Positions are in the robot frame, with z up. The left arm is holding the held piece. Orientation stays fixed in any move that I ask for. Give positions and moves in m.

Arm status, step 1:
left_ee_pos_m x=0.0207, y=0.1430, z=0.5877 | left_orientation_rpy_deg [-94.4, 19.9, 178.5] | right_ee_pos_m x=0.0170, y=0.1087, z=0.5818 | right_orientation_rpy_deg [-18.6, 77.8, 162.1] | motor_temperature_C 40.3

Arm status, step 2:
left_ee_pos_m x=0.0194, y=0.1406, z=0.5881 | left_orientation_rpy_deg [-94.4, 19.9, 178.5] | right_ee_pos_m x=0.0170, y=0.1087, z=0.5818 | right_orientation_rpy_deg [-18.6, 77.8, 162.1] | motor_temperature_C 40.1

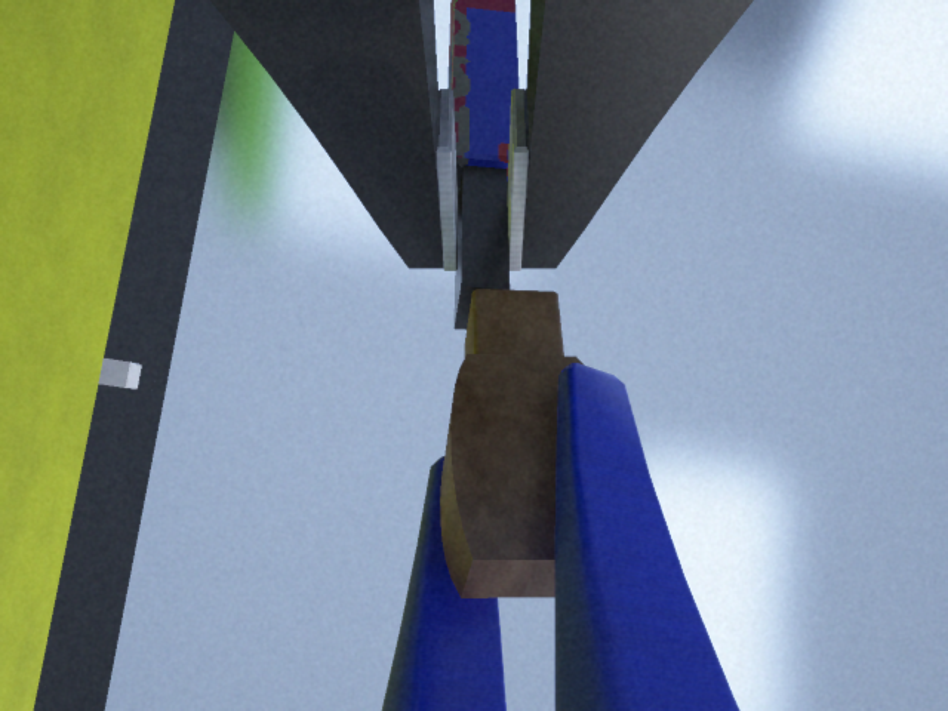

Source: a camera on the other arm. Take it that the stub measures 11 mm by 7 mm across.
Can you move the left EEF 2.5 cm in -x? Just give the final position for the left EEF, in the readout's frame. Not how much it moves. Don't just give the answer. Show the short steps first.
Now at x=0.0194, y=0.1406, z=0.5881
Move by x=-0.0250, y=0.0000, z=0.0000
x: 0.0194 - 0.0250 = -0.0056
y: 0.1406 + 0.0000 = 0.1406
z: 0.5881 + 0.0000 = 0.5881
Answer: x=-0.0056, y=0.1406, z=0.5881
